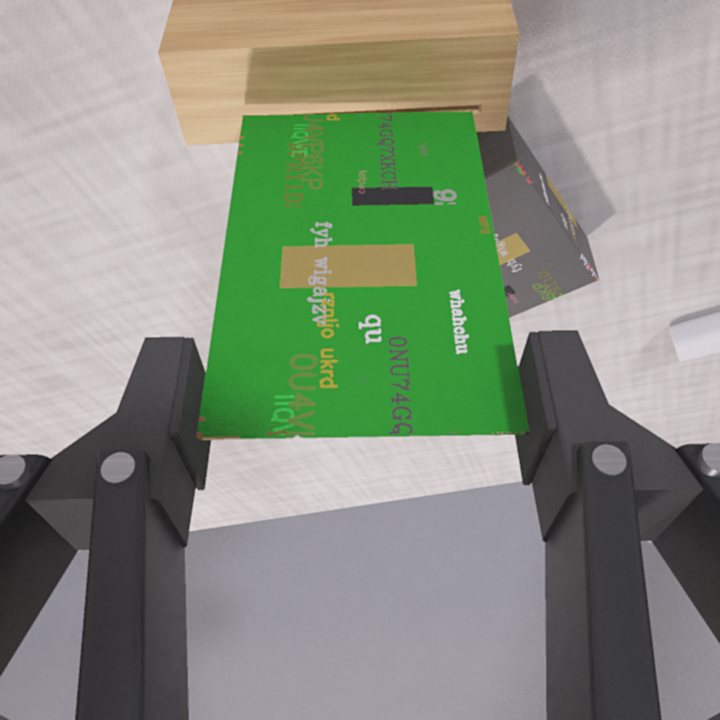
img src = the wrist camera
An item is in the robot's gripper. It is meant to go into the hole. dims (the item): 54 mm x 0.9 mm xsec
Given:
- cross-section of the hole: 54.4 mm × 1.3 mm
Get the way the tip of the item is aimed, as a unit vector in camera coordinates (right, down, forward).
[-0.01, -0.82, 0.58]
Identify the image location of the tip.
(357, 114)
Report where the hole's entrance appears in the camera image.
(364, 114)
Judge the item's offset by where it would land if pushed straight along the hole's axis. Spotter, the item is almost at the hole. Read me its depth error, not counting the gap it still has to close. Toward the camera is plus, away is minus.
+2 mm
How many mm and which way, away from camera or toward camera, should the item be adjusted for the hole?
2 mm away from the camera.
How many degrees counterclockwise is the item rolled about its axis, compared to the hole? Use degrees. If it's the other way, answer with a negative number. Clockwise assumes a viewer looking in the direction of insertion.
-2
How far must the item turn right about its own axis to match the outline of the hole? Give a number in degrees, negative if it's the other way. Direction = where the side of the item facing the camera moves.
-2
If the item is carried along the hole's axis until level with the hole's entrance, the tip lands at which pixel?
(357, 107)
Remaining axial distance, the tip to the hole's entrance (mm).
3 mm
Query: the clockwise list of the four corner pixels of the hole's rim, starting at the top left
(255, 117), (474, 107), (474, 111), (256, 122)
